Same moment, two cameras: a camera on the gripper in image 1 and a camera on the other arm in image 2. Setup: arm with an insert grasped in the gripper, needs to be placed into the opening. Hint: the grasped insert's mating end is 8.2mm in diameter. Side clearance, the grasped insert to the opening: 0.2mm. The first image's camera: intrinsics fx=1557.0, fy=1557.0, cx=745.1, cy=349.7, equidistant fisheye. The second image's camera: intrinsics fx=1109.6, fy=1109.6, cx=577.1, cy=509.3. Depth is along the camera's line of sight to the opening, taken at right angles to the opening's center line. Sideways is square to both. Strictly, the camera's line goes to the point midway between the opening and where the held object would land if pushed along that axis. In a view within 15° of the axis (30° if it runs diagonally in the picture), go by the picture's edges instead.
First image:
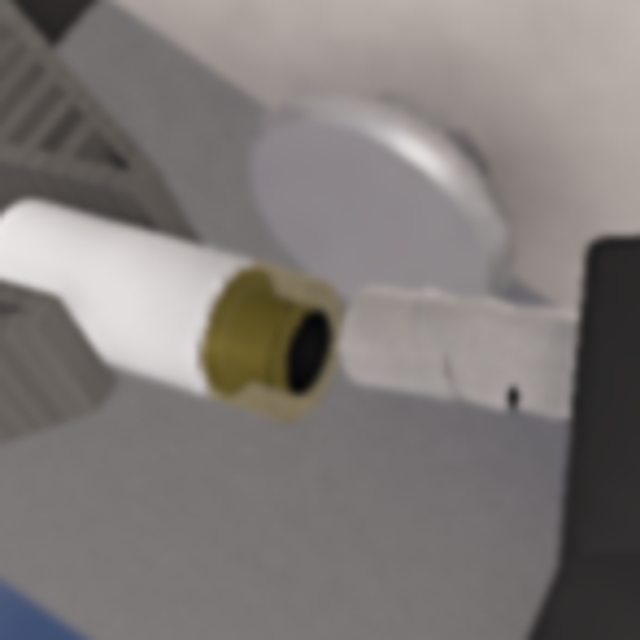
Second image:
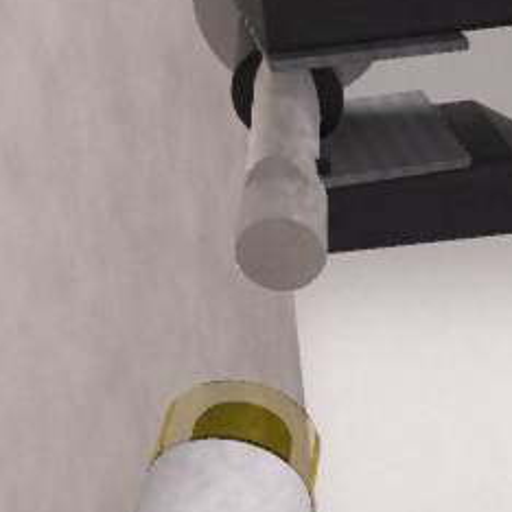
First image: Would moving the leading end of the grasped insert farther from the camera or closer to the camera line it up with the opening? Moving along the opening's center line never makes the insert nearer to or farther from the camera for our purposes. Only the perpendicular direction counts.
Farther
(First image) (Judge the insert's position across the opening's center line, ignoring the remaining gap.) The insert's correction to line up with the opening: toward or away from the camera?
Away
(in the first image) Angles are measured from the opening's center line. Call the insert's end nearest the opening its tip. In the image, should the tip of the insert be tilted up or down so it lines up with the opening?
up
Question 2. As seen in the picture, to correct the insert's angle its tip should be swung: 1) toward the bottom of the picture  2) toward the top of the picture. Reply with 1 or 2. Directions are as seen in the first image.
2
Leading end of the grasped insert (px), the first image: (362, 333)
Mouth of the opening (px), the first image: (308, 352)
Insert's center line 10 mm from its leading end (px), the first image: (471, 351)
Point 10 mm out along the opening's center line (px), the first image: (401, 380)
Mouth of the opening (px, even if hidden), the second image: (243, 438)
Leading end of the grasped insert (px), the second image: (280, 255)
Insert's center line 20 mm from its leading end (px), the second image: (285, 143)
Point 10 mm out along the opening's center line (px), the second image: (259, 371)
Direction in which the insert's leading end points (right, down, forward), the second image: [0.15, 0.72, -0.67]
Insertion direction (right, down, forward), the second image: [0.06, 0.69, -0.72]
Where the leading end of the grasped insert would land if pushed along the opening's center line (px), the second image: (262, 325)
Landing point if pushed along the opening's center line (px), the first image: (254, 302)
